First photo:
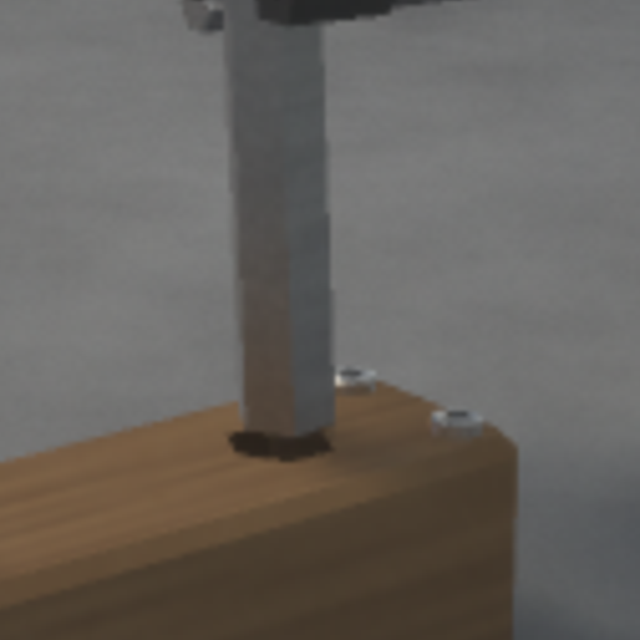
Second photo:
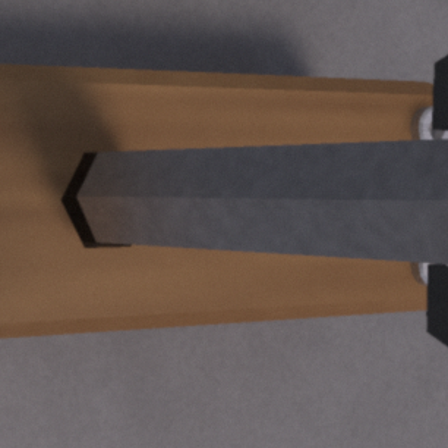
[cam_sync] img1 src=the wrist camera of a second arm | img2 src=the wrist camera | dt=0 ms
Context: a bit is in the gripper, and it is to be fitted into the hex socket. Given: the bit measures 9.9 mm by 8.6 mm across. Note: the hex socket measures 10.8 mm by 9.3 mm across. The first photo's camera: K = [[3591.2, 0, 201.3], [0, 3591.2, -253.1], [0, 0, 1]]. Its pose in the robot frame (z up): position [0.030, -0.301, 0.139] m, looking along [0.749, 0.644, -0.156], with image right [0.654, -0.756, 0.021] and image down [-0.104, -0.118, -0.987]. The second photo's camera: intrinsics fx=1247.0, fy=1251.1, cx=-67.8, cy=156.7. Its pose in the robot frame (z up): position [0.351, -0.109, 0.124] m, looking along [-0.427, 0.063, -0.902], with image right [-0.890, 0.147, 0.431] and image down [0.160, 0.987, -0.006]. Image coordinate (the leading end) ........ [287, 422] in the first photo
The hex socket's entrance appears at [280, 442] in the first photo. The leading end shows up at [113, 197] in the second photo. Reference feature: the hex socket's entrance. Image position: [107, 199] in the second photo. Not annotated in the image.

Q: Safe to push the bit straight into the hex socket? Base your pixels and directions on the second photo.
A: Not yet. Tilt the bit's back end 5 deg closer to the camera, pivoting on its leading end. Twist it 2 deg counterclockwise, as seen from its back end. Shift the bit 1 mm farther from the camera. Then slide it straight in.
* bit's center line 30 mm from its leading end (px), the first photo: [276, 121]
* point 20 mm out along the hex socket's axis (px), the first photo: [285, 239]
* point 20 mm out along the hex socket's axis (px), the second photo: [241, 205]
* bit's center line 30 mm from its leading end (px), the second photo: [365, 200]
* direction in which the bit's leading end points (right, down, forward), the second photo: [-0.51, 0.02, 0.86]
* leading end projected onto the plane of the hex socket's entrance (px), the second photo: [102, 197]
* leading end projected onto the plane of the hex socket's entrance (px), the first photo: [286, 442]
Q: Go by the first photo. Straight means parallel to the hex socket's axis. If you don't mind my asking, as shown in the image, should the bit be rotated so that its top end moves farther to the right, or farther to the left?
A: Its top end should move 3° farther to the right.
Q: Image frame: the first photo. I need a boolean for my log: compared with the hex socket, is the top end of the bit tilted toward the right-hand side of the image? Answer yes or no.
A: no
